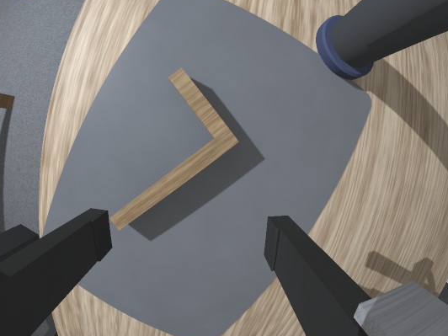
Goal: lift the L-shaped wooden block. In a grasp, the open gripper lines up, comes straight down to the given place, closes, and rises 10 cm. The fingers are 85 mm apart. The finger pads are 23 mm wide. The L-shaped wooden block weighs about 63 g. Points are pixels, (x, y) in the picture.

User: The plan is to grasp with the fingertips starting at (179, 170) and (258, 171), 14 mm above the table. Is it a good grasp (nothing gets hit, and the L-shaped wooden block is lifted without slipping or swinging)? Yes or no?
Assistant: No
